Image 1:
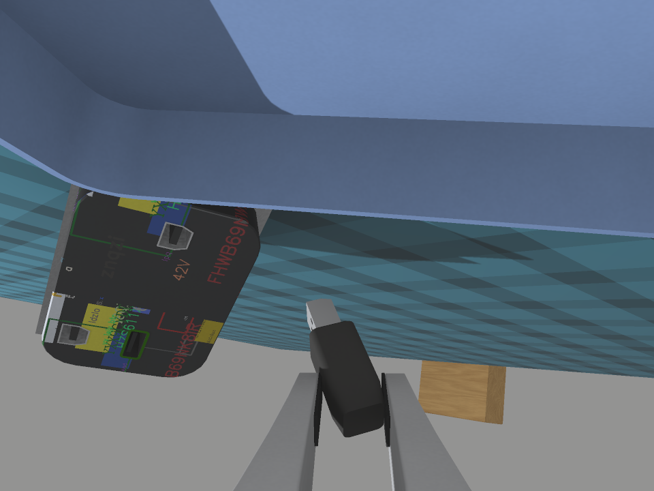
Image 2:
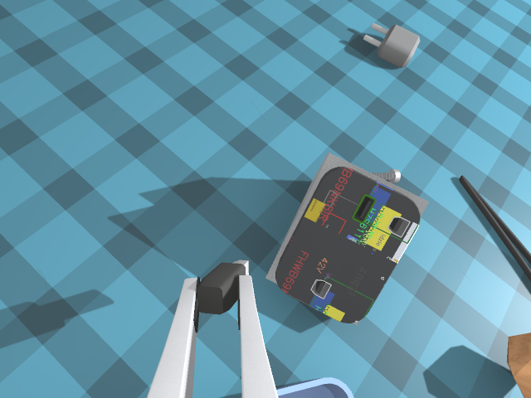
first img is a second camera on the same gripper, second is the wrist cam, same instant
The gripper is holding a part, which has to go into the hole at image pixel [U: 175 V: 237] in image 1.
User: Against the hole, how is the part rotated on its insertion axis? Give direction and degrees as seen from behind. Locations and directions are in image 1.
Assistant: Anticlockwise 27°
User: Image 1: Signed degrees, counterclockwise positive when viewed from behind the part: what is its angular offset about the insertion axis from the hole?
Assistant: +27
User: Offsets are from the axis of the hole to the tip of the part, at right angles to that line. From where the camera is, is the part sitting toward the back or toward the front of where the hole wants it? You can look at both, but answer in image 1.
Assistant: back
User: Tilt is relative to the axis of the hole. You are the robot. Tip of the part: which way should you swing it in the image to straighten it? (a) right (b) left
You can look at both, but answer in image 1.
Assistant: a
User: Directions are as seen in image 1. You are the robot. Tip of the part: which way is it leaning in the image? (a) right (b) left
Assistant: b
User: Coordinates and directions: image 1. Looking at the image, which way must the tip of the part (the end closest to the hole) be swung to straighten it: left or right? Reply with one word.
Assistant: right
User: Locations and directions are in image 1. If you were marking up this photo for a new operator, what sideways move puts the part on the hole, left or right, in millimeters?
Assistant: Left, 37.8 mm
